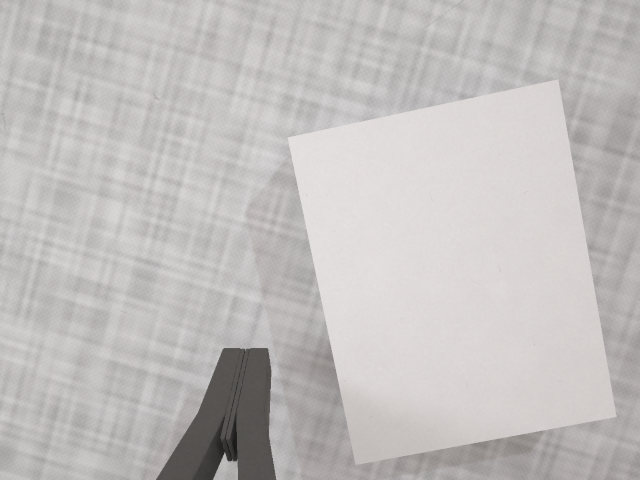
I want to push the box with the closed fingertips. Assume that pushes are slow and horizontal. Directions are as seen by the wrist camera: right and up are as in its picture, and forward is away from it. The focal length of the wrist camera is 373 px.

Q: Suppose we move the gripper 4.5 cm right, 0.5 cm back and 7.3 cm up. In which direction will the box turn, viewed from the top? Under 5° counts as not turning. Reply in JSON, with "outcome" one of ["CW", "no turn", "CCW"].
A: {"outcome": "CW"}

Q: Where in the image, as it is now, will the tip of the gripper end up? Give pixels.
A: (378, 147)
